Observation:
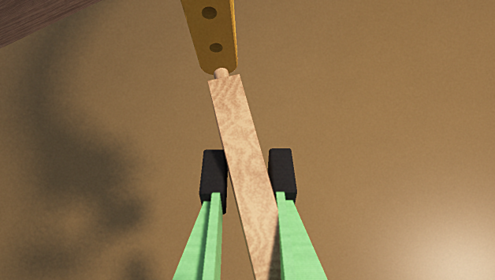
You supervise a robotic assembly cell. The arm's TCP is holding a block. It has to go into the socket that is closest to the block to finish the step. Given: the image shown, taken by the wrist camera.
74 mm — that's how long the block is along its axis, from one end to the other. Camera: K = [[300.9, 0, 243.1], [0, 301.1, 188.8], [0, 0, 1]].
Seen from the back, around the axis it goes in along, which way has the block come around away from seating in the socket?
Clockwise

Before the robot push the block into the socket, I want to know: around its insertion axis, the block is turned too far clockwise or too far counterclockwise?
Too far clockwise

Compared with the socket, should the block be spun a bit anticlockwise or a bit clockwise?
anticlockwise

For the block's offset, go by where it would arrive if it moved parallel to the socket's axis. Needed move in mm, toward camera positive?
5.3 mm

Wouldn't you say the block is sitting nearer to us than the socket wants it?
No

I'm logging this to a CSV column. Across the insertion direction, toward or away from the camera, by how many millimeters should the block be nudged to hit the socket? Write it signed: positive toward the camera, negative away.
5.3

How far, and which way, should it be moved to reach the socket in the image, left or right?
2.6 mm left

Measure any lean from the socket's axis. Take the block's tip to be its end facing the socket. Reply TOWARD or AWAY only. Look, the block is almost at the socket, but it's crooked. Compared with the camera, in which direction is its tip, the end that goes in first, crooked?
AWAY

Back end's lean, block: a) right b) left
a

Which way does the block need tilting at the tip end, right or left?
Right

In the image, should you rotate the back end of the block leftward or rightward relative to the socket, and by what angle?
Leftward, 10.0°
